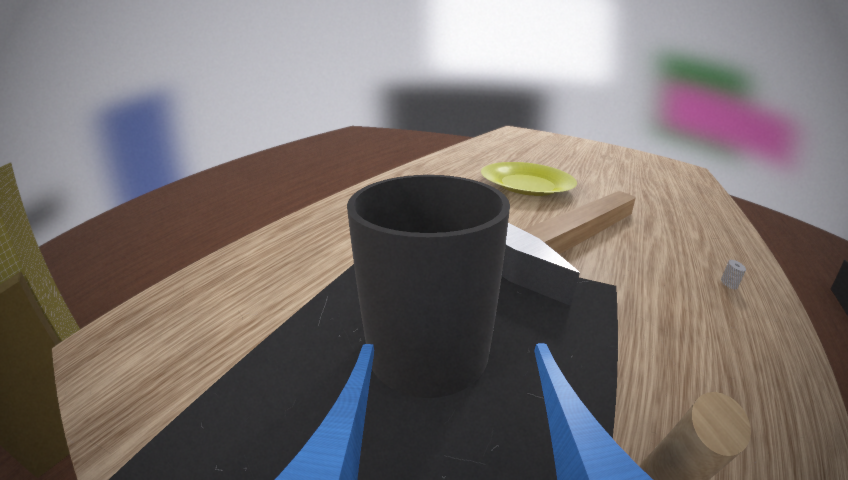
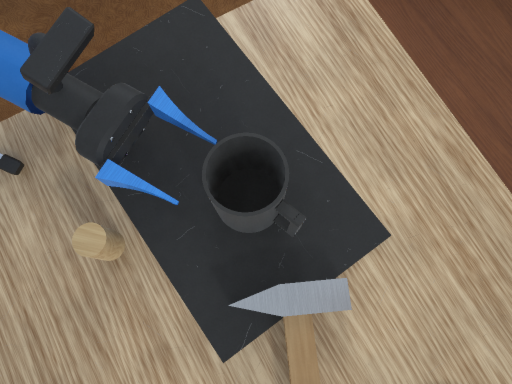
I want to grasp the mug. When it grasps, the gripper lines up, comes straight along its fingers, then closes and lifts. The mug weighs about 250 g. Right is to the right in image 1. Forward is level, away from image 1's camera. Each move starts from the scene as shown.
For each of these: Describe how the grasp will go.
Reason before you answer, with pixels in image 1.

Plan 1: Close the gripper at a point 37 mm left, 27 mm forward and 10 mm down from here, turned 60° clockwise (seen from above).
Open fingertips: [356, 288] and [410, 371]
Their height above the table: 46 mm
Way in: clear.
The fingers overlap it by 5 mm from their tips.
They only catch its edge, so the first finger pushes it aside.
Answer: A finger catches its edge, and pushes it aside.

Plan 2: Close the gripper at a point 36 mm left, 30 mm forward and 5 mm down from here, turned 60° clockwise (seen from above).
Open fingertips: [356, 278] and [411, 359]
Their height above the table: 51 mm
Way in: clear.
The fingers overlap it by 6 mm from their tips.
They only catch its edge, so the first finger pushes it aside.
Answer: A finger catches its edge, and pushes it aside.
